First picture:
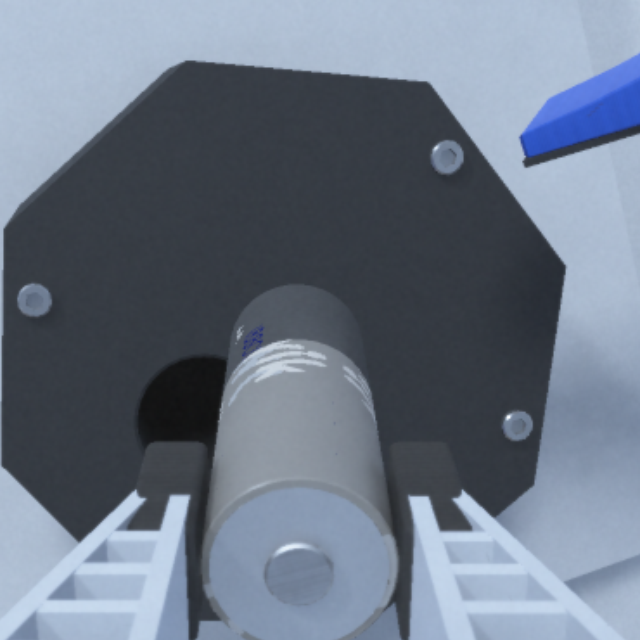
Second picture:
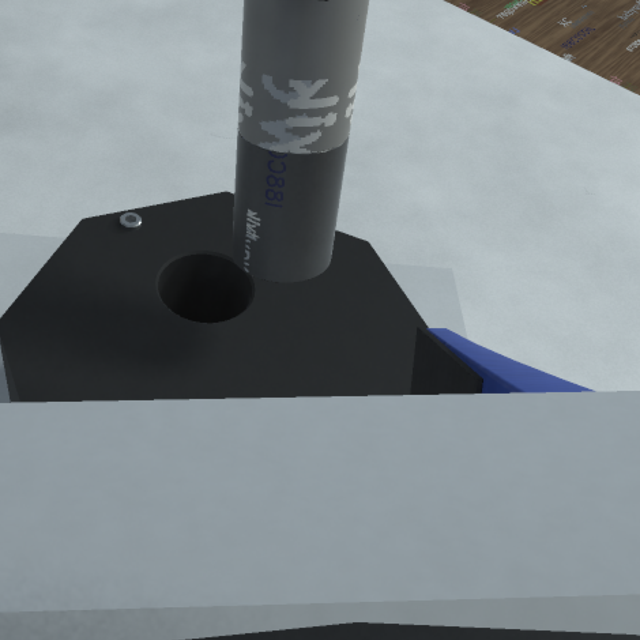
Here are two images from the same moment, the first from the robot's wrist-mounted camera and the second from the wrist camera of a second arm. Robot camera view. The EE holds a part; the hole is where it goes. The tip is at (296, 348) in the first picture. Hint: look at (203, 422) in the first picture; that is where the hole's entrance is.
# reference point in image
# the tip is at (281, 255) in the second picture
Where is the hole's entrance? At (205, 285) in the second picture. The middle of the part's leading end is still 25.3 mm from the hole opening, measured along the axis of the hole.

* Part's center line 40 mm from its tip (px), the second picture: (302, 31)
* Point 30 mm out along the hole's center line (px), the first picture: (222, 474)
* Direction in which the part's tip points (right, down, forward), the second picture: [0.00, 0.73, 0.68]
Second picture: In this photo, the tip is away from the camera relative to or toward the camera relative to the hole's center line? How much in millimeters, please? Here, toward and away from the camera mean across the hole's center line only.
Toward, 13.8 mm
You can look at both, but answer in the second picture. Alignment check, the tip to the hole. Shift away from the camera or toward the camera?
Away
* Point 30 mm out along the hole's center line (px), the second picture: (219, 176)
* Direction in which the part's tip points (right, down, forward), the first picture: [0.01, -0.43, 0.90]
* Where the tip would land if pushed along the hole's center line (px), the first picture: (271, 319)
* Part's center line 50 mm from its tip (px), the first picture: (298, 500)
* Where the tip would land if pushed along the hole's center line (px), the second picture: (260, 343)
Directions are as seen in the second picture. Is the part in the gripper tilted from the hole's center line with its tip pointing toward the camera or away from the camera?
Toward
